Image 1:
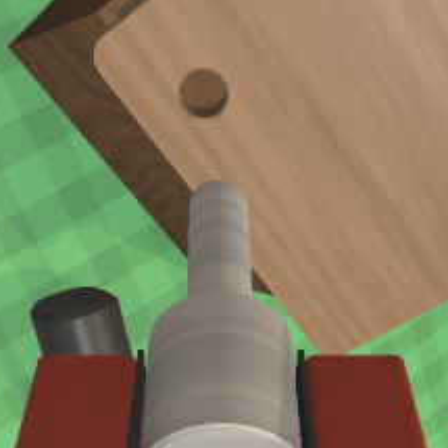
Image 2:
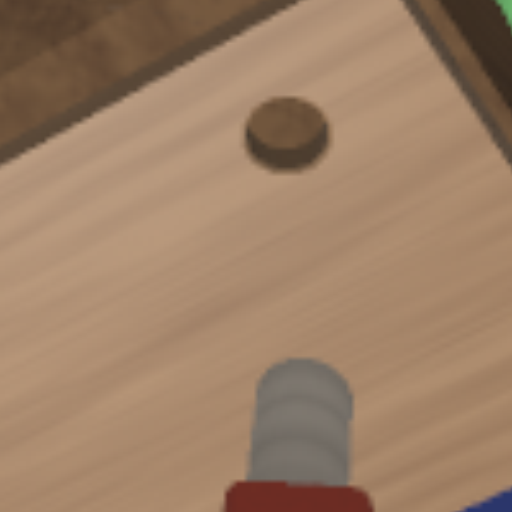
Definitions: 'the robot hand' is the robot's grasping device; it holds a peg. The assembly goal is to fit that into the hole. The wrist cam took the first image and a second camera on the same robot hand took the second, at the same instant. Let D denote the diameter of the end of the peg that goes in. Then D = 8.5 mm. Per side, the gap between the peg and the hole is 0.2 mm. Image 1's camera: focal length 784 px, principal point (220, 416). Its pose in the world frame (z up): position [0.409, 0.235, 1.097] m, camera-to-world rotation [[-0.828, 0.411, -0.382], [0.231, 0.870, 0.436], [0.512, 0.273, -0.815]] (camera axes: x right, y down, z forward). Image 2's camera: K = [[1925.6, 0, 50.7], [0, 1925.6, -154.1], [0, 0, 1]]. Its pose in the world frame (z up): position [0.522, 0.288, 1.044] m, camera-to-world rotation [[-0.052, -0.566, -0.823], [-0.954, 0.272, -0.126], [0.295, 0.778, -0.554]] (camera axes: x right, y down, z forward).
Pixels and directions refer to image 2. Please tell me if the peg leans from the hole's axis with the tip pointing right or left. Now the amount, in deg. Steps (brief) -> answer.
Tip at (304, 392)
10 mm back along its center line: (298, 467)
If it were straight, that would be at (311, 467)
The difference has a component of 12.4 px left
At about 11.96 px/mm, that's 12.4 / 11.96 = 1.0 mm
Its back end leans asin(1.0 / 10) = 6° that way, so its tip points right
Answer: 6° right
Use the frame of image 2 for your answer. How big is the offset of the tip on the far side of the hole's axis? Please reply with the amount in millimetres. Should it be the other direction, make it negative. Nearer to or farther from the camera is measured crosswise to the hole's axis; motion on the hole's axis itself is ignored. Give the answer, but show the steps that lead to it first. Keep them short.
Image 2: tip at (304, 392), hole at (287, 135)
Image 1: tip at (218, 202), hole at (203, 94)
Let g be the gap along the axis, d the offset away from image 2's camera, and s the offset to the right in image 2
s ≈ -0.6 mm
In image 2 it looks 22.6 mm out along the axis: 0.5 g + 0.87 d = 22.6
In image 1 it looks 3.0 mm across the axis (right is positive): 0.98 d - 0.21 s = 3.0
Solving: g = 40.1 mm, d = 2.9 mm
Answer: 2.9
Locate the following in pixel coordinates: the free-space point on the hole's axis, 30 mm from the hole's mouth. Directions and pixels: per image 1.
(199, 169)
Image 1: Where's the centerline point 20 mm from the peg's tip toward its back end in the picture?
(219, 291)
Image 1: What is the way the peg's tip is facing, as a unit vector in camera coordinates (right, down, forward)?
[-0.01, -0.76, 0.65]
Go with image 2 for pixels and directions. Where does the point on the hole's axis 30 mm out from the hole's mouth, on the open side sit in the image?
(302, 298)
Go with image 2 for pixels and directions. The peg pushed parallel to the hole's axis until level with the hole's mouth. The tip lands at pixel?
(283, 159)
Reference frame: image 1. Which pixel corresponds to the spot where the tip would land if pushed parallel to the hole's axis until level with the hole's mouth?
(219, 95)
